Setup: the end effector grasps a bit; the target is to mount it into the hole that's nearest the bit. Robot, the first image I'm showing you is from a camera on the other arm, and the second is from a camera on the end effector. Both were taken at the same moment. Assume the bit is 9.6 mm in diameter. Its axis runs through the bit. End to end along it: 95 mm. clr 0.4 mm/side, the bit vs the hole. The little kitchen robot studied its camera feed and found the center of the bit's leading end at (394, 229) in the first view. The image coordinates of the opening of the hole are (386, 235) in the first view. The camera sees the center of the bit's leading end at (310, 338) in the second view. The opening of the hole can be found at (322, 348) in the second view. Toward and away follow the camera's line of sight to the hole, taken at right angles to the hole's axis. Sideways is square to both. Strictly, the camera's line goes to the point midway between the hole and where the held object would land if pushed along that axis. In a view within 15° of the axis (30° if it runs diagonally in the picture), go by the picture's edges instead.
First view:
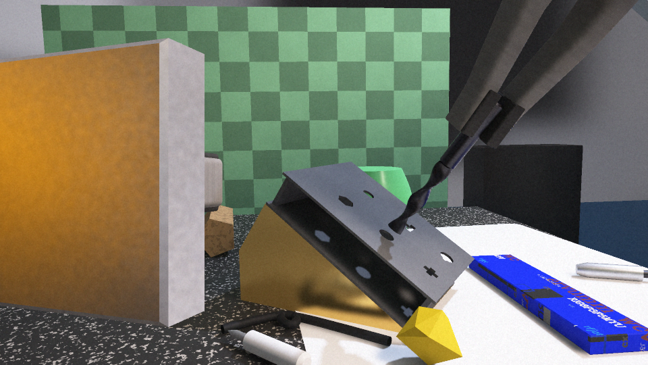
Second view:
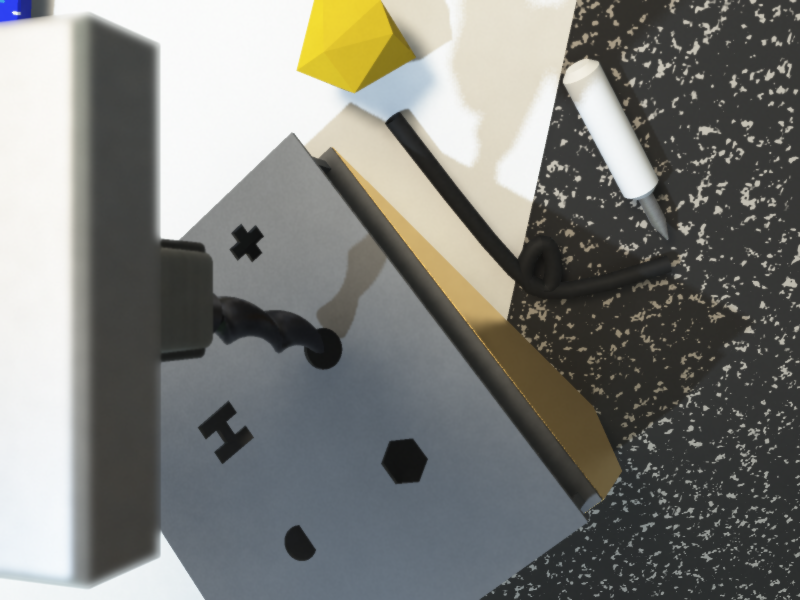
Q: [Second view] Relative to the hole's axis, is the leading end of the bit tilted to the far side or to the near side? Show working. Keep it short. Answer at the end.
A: If it were straight, the bit would be seen about 25° from end-on
It's seen about 23° from end-on
Its tail end leans 25 - 23 = 2° to the near side, so its leading end points to the far side
=> Far side

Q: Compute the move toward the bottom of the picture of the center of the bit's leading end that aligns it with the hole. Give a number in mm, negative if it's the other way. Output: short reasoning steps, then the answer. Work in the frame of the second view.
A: Leading end at (310, 338), hole at (322, 348)
Gap along the axis ≈ 6.9 mm
Pushed straight in, it lands at (322, 337)
Its miss has a component of 11.4 px toward the top of the picture
Scale that way ≈ 4.06 px/mm
Offset = 11.4 / 4.06 = 2.8 mm
=> 2.8

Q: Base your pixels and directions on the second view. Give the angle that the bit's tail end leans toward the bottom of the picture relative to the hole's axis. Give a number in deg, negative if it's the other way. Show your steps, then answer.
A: Leading end at (310, 338)
30 mm back along its center line: (255, 326)
If it were straight, that would be at (249, 343)
The difference has a component of 16.9 px toward the top of the picture
At about 4.78 px/mm, that's 16.9 / 4.78 = 3.5 mm
Its tail end leans asin(3.5 / 30) = 7° that way, so its leading end points toward the bottom of the picture
=> -7
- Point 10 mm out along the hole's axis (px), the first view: (395, 222)
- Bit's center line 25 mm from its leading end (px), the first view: (417, 199)
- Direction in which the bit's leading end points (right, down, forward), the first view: [-0.47, 0.73, 0.49]
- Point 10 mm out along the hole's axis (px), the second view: (305, 350)
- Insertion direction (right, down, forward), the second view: [0.34, 0.00, 0.94]
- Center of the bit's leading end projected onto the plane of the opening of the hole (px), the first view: (388, 237)

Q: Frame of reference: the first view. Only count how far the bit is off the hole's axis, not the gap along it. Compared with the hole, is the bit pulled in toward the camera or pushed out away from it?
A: Pulled in

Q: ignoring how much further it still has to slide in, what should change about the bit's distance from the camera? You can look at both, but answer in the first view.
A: make it farther
